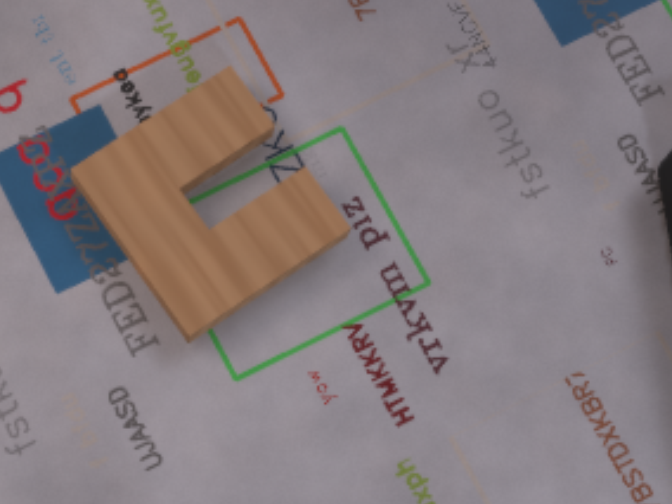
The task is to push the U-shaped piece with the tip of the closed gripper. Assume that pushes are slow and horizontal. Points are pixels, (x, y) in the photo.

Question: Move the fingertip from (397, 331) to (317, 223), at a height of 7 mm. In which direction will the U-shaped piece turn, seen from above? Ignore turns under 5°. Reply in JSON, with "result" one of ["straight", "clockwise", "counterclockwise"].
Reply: {"result": "counterclockwise"}

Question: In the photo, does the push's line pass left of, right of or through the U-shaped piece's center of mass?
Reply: Right of it

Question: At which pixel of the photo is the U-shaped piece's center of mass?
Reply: (203, 207)
